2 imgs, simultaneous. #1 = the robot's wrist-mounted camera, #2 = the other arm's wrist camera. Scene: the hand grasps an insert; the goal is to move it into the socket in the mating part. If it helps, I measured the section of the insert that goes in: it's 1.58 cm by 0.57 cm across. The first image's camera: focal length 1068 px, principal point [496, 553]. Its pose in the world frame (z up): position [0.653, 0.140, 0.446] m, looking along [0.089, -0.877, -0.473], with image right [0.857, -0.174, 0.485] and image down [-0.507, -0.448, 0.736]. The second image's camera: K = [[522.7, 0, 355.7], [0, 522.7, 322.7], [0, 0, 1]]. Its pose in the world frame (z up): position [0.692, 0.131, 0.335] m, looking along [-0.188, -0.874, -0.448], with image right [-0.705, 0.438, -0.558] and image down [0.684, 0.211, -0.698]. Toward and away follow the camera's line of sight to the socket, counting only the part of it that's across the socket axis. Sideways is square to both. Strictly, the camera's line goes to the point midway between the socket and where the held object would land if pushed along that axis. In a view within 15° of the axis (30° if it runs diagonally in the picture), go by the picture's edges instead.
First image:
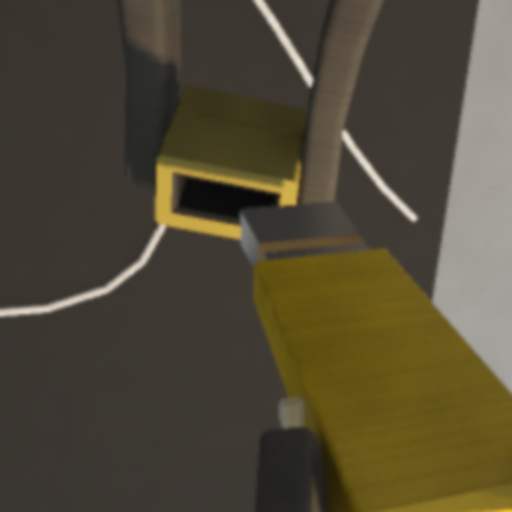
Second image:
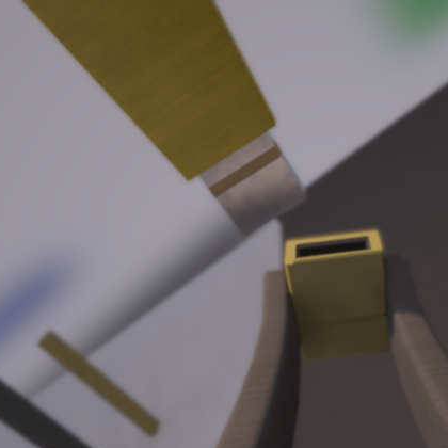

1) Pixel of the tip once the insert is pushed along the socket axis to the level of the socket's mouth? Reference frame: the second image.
[285, 264]
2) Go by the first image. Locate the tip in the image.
[288, 220]
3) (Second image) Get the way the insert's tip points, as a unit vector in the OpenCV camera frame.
[0.48, 0.70, 0.52]
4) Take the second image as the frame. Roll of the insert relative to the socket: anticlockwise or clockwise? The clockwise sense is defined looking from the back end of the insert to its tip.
anticlockwise
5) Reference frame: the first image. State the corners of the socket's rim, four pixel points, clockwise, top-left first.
[177, 177], [275, 196], [272, 228], [176, 209]
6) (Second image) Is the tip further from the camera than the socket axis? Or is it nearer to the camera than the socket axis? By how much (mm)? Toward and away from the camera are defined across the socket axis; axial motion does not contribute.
nearer, 5.2 mm
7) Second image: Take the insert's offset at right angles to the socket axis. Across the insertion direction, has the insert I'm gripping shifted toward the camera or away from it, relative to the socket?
It has shifted toward the camera.
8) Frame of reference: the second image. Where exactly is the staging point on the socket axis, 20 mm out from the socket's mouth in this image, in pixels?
[321, 162]
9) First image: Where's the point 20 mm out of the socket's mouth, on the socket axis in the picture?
[209, 266]
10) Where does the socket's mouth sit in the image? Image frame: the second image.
[332, 246]
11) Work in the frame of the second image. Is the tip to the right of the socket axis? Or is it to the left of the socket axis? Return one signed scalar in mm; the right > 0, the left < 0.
-11.3
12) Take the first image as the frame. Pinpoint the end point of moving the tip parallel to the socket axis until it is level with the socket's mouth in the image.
[294, 183]
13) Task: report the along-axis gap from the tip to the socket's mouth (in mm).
12.3 mm
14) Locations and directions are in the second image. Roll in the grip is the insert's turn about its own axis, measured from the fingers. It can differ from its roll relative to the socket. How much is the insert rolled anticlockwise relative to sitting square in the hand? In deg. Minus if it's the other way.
-14.4
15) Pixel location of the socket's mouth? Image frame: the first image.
[225, 203]
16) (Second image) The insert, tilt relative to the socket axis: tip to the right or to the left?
right
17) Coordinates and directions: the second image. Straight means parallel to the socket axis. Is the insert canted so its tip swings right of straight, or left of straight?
Right
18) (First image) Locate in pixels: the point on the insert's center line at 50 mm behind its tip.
[409, 421]
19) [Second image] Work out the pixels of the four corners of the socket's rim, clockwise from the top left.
[299, 245], [365, 237], [367, 248], [298, 256]
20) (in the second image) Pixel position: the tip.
[276, 213]
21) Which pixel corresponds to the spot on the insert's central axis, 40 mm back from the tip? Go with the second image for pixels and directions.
[145, 26]
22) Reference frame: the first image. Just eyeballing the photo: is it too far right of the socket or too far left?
It's too far right.
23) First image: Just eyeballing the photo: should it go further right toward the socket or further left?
It should go further left.
